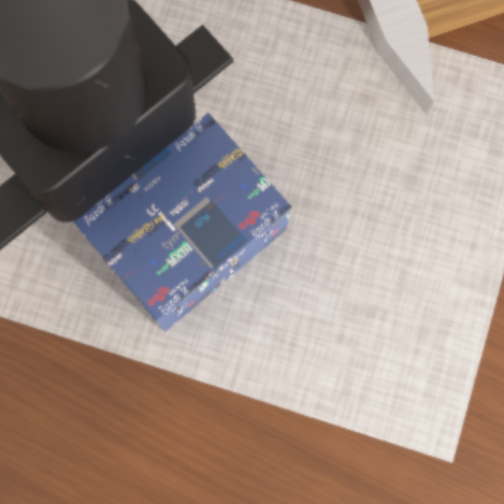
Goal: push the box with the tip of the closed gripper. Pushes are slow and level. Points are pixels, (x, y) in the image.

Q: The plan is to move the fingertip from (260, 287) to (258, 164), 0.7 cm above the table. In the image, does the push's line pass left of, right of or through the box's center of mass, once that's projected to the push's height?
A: Right of it

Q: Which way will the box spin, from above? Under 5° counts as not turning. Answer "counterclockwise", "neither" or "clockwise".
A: counterclockwise
